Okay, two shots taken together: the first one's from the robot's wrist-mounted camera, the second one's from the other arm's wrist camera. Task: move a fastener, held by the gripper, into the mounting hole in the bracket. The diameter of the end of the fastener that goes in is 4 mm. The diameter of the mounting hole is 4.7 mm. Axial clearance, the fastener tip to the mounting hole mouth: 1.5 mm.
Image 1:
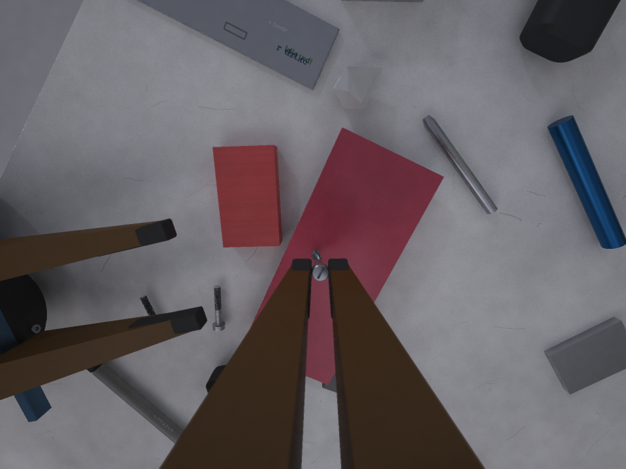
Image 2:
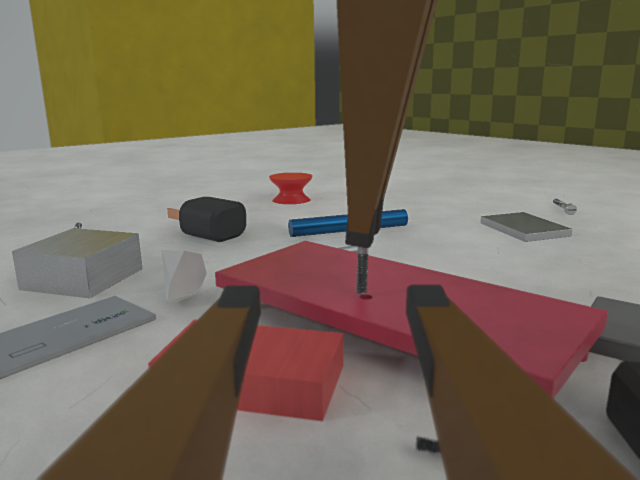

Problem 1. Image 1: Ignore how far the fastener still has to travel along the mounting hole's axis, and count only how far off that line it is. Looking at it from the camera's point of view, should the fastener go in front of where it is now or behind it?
behind
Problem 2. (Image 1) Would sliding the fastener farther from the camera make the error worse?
No
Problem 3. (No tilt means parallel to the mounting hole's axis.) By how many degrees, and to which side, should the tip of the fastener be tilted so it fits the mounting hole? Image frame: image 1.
5° to the right
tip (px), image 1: [315, 253]
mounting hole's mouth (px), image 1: [316, 255]
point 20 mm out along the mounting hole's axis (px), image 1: [315, 268]
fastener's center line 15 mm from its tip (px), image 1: [318, 263]
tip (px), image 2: [361, 292]
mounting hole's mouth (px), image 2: [366, 297]
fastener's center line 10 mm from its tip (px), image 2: [362, 265]
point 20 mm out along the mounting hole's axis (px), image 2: [366, 243]
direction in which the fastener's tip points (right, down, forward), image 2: [-0.02, 0.98, 0.21]
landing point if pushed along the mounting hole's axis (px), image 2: [361, 296]
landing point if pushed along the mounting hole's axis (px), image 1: [315, 252]
